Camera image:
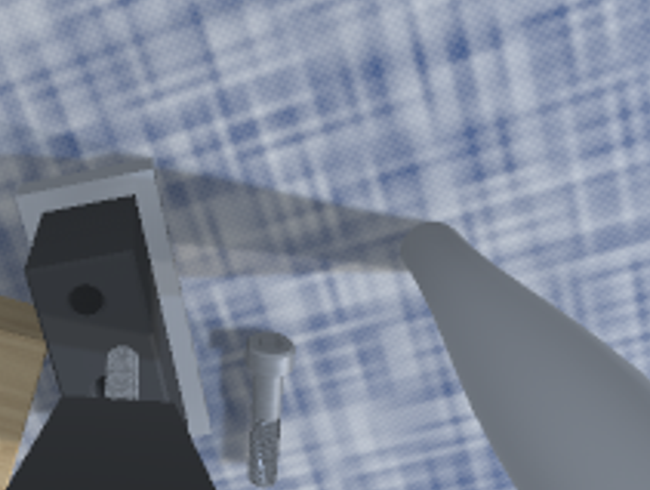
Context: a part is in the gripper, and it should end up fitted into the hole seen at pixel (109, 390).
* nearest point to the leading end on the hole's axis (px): (105, 451)
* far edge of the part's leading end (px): (122, 372)
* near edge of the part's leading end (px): (123, 346)
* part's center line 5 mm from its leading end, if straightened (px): (122, 375)

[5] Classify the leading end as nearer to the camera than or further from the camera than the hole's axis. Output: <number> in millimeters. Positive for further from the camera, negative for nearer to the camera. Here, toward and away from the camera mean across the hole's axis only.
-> -21.1

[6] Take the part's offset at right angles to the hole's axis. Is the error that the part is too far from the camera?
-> No
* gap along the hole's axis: 19.2 mm

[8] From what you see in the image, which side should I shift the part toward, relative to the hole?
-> The left

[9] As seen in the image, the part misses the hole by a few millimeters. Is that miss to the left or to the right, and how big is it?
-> To the right, 2.2 mm
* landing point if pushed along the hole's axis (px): (125, 306)

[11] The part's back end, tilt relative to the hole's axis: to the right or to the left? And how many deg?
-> right, 1°
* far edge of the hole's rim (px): (109, 404)
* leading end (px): (122, 359)
